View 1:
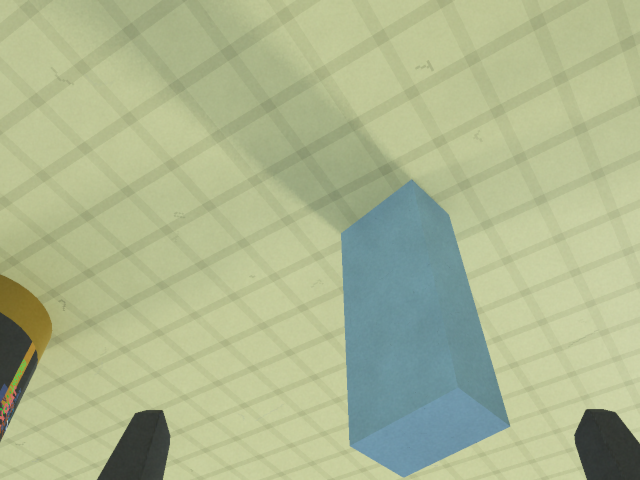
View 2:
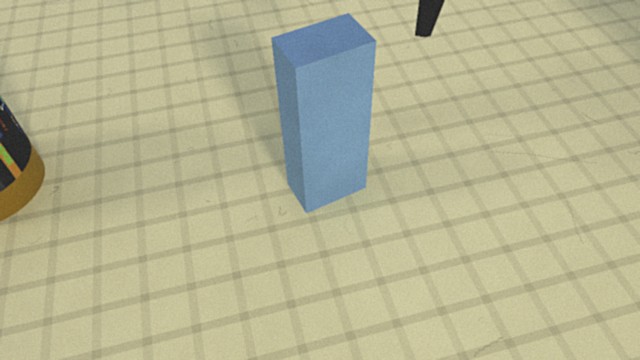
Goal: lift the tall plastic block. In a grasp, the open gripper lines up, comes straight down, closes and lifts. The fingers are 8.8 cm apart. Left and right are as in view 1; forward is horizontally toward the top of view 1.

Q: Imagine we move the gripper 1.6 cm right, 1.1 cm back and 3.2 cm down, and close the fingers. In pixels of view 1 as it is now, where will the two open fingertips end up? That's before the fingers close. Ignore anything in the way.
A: (256, 346) and (585, 345)

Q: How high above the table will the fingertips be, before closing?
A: 5.2 cm

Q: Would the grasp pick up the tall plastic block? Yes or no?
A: Yes
